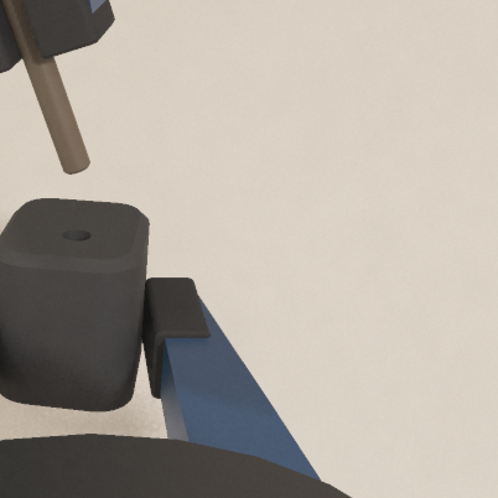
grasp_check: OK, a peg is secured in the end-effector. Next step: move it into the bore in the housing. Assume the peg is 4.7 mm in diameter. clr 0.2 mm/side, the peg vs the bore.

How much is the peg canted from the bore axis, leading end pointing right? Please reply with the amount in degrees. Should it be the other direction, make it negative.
20

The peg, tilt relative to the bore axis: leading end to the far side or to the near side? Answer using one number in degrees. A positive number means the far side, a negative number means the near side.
-1
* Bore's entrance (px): [76, 235]
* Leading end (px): [77, 169]
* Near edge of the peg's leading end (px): [77, 173]
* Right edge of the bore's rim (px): [91, 235]
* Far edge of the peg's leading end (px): [78, 165]
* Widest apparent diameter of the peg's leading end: 23 px
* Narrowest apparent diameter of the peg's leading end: 7 px
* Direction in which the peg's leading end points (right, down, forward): [0.34, 0.84, 0.42]
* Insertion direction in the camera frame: [-0.01, 0.88, 0.47]
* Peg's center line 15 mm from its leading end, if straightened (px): [79, 77]
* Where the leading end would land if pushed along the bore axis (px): [76, 237]
